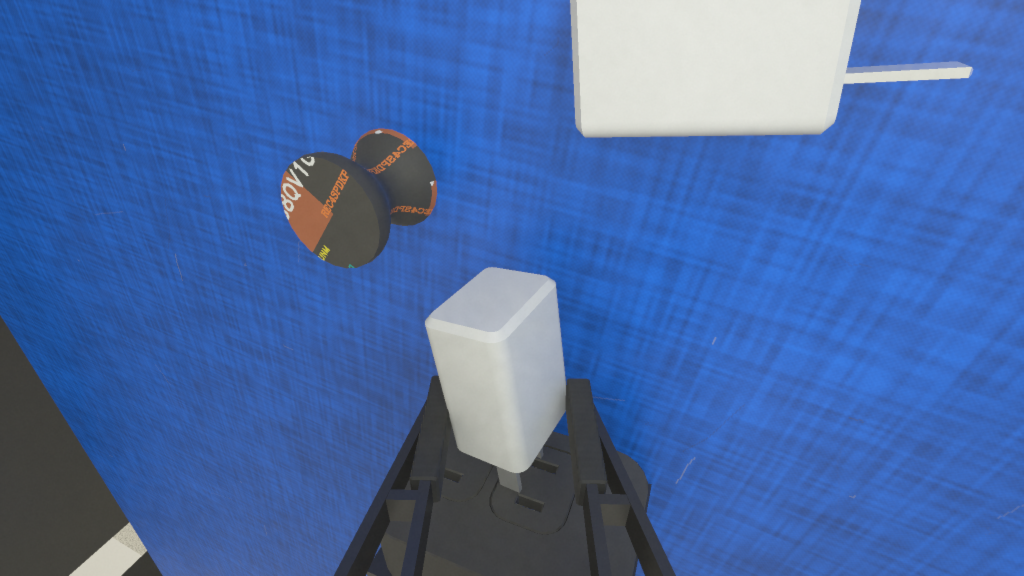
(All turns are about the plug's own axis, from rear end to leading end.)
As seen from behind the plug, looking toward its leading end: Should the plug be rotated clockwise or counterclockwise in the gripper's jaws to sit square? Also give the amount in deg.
Counterclockwise, 30°
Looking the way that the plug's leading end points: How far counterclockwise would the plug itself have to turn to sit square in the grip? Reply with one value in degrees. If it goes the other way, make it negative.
30
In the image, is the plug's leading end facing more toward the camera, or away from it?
Away
